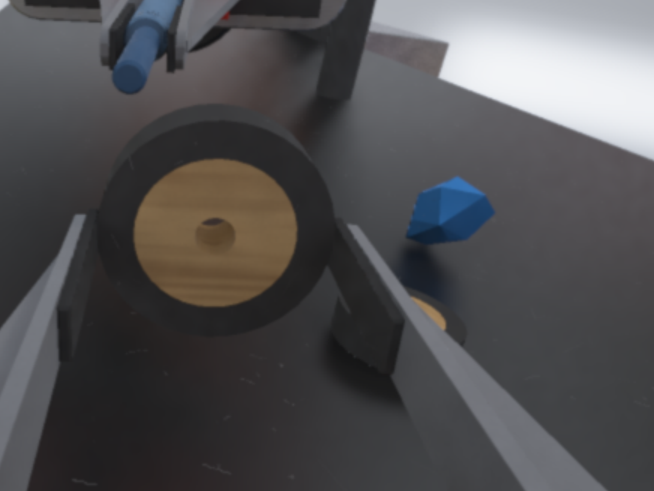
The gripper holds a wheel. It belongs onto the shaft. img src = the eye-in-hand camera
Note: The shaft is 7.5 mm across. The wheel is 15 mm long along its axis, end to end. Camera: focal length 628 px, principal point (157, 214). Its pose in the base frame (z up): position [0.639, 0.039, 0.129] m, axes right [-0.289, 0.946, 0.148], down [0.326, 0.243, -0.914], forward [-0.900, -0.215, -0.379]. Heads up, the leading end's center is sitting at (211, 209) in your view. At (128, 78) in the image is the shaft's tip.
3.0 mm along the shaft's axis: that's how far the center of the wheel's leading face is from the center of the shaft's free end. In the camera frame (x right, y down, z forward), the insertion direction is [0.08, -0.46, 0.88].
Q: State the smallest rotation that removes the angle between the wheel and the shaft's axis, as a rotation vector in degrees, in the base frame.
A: [-1, 5, -3]

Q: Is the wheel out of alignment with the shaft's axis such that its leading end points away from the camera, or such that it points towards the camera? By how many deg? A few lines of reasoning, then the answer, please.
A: Leading end at (211, 209)
10 mm back along its center line: (213, 227)
If it were straight, that would be at (210, 230)
The difference has a component of 3.5 px towards the camera
At about 4.15 px/mm, that's 3.5 / 4.15 = 0.8 mm
Its rear end leans asin(0.8 / 10) = 5° that way, so its leading end points away from the camera
Final answer: Away, 5°

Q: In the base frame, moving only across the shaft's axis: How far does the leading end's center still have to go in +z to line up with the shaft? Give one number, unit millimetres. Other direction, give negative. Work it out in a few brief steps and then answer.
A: Move right ≈ -22.7 mm, along [-0.23, 0.97, -0.01]
Move away from the camera ≈ -25.6 mm, along [-0.09, -0.03, -0.99]
z: -22.7 × -0.01 + -25.6 × -0.99 = 25.6 mm
Final answer: 25.6

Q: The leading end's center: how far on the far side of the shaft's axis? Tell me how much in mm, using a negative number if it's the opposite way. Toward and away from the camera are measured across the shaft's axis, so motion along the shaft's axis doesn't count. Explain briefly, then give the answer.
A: Leading end at (211, 209), shaft at (128, 78)
Gap along the axis ≈ 3.0 mm
Pushed straight on, it lands at (211, 203)
Its miss has a component of 108.3 px away from the camera
Scale that way ≈ 4.23 px/mm
Offset = 108.3 / 4.23 = 25.6 mm
Final answer: 25.6

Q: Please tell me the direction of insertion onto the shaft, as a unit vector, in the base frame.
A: [-0.97, -0.22, 0.10]

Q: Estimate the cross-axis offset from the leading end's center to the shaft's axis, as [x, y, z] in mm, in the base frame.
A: [7.5, -21.3, 25.7]

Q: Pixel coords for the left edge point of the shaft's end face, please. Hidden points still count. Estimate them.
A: (115, 76)

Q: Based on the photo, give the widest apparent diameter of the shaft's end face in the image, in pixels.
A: 28 px

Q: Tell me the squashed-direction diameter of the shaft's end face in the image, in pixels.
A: 27 px

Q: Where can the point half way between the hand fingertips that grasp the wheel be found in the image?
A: (213, 234)

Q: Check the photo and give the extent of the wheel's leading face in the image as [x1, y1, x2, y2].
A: [104, 103, 319, 301]

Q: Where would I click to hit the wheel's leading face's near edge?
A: (232, 104)

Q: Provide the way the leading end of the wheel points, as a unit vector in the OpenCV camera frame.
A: [0.02, -0.39, 0.92]

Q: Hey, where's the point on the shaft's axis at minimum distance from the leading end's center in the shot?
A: (126, 82)
